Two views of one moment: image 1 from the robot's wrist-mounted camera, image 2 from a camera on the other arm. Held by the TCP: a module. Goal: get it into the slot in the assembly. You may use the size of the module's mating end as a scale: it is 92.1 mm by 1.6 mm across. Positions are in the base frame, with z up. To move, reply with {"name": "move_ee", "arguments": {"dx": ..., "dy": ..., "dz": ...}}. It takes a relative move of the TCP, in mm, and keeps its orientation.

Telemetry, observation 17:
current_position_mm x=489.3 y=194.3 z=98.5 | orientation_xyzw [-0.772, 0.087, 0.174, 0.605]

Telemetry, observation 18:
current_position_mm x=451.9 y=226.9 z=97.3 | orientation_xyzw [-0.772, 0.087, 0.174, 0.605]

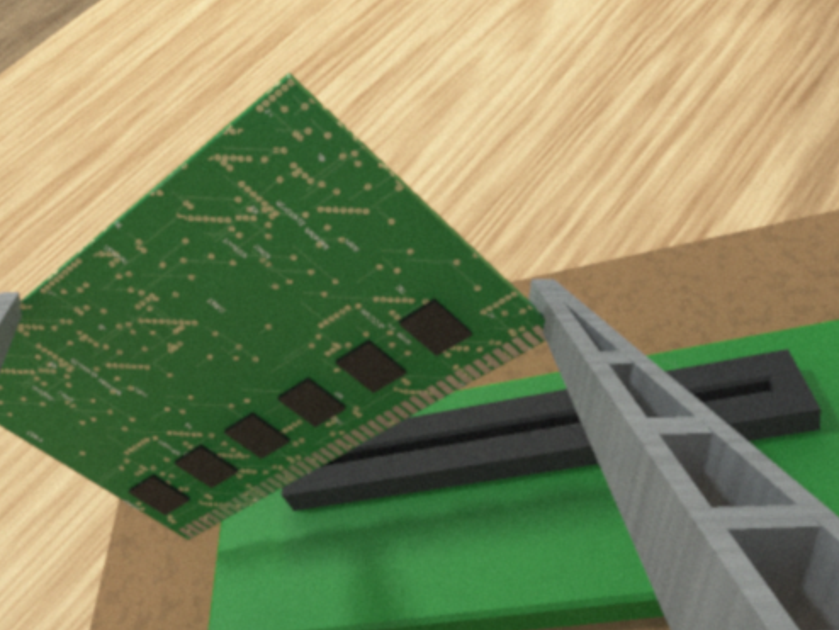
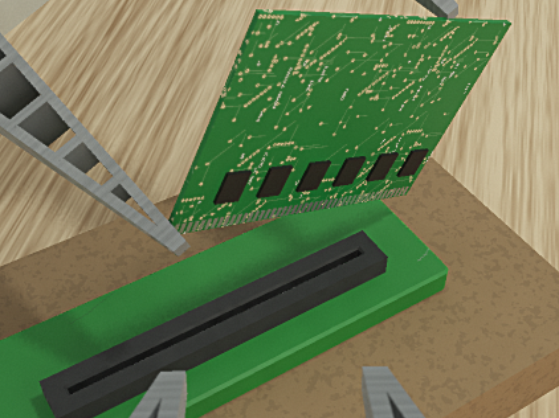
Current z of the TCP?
97.3
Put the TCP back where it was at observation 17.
{"name": "move_ee", "arguments": {"dx": 37.4, "dy": -32.6, "dz": 1.2}}
